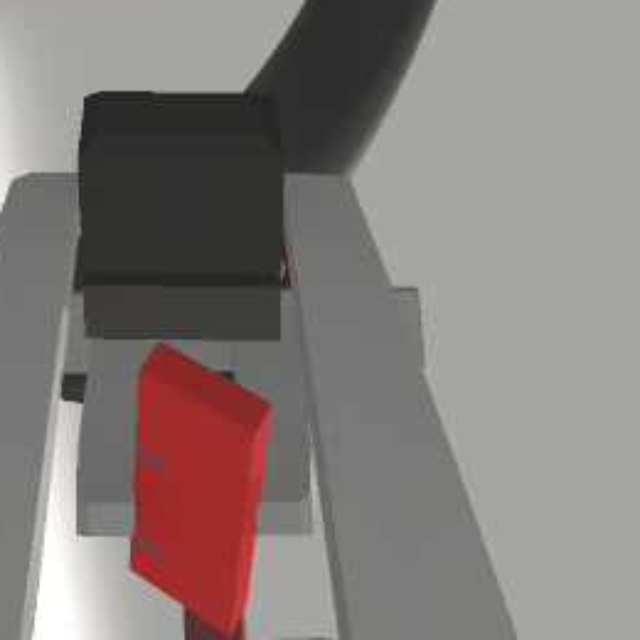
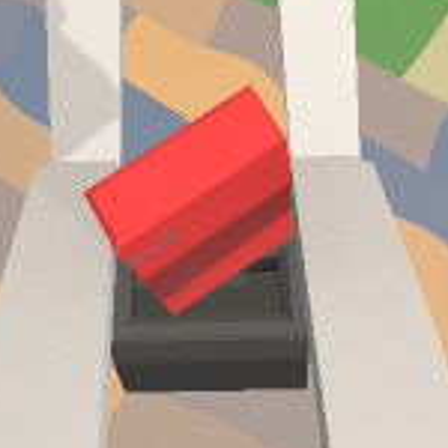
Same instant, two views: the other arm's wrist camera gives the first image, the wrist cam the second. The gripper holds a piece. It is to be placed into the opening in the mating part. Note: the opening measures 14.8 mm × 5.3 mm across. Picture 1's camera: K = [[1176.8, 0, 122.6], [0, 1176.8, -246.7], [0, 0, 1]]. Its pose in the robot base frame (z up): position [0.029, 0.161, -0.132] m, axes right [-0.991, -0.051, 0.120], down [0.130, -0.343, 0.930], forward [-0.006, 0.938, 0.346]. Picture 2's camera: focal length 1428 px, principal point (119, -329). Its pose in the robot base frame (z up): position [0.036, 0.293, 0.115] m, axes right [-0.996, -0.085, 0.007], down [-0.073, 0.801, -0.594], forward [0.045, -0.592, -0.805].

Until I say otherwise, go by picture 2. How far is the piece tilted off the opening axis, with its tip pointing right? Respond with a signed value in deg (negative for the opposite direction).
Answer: 4
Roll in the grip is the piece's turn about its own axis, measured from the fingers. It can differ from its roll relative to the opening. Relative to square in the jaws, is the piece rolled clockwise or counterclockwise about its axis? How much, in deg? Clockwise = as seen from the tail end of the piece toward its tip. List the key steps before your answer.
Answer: Across its tip, its midline runs from (166, 289) to (285, 210)
Square in the fingers, that would run from (156, 251) to (297, 247)
So it's rolled about 30° counterclockwise
Final answer: counterclockwise, 30 degrees
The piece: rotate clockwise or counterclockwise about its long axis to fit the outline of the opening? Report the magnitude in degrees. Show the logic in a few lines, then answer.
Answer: Across its tip, its midline runs from (166, 289) to (285, 210)
Matched to the opening, that would run from (156, 252) to (297, 246)
So it's rolled about 30° counterclockwise
Final answer: clockwise, 30 degrees
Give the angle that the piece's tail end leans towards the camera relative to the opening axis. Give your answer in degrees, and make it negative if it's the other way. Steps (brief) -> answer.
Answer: If it were straight, the piece would be seen about 16° from end-on
It's seen about 9° from end-on
Its tail end leans 16 - 9 = 7° towards the camera, so its tip points away from the camera
Final answer: 7
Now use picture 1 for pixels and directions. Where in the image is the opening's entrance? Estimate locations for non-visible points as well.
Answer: (181, 304)
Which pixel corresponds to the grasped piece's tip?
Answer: (204, 384)
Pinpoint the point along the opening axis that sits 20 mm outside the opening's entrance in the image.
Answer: (183, 448)
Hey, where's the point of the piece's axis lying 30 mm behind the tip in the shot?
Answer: (190, 547)
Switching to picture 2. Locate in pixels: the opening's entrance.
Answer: (205, 283)
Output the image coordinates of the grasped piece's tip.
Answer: (226, 249)
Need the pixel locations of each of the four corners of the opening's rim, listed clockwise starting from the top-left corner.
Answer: (130, 257), (278, 253), (282, 310), (130, 314)
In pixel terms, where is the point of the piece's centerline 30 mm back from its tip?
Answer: (195, 187)
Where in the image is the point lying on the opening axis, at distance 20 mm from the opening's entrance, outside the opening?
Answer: (195, 219)
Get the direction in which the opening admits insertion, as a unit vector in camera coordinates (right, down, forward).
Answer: [0.09, 0.62, 0.78]
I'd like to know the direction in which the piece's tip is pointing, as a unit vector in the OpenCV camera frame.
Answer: [0.14, 0.50, 0.85]
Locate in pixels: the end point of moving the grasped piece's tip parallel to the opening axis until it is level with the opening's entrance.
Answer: (229, 282)
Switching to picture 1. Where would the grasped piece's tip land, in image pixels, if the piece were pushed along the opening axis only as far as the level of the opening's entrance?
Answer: (204, 305)
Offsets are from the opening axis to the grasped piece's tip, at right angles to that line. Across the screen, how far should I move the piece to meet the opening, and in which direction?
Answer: 2.4 mm to the left
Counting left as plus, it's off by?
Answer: -2.4 mm
